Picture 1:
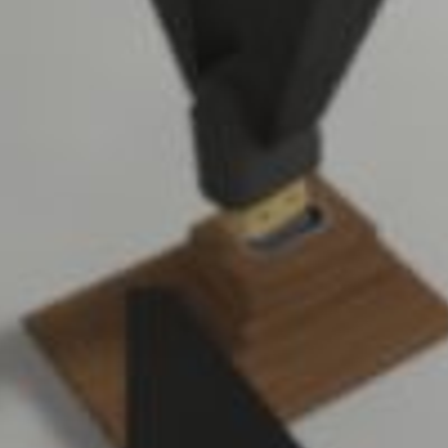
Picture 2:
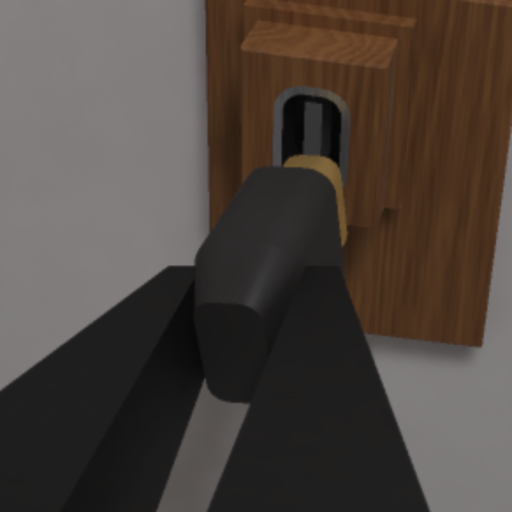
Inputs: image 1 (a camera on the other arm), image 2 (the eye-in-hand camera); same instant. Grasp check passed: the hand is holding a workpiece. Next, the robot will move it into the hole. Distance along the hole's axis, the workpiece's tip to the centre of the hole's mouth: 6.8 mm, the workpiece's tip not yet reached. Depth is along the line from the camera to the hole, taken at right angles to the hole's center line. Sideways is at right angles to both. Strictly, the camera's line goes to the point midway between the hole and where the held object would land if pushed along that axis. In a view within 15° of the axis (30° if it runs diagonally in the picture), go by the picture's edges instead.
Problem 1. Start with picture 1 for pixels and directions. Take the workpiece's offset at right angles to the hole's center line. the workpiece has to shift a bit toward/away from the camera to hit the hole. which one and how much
away, 4.6 mm
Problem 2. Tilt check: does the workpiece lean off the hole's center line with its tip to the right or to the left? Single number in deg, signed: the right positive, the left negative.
2
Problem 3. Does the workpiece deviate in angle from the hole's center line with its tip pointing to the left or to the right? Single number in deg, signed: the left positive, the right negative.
-2
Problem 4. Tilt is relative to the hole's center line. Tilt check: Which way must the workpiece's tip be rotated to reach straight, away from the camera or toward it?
The tip must be rotated 3° away from the camera.
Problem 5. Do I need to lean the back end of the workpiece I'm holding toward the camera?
Yes.
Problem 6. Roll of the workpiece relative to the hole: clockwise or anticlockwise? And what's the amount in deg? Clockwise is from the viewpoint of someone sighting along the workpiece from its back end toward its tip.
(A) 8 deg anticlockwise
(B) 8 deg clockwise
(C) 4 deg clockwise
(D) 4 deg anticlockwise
A
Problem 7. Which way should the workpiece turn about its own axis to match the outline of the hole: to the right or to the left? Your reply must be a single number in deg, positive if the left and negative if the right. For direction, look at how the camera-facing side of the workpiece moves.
8
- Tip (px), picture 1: [265, 214]
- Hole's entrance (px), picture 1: [282, 224]
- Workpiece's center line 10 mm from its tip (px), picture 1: [260, 166]
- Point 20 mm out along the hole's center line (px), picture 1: [278, 134]
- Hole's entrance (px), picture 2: [311, 143]
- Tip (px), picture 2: [316, 202]
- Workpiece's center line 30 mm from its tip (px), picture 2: [234, 353]
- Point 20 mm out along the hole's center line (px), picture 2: [272, 227]
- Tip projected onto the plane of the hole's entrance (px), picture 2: [327, 174]
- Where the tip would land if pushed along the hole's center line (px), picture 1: [266, 243]
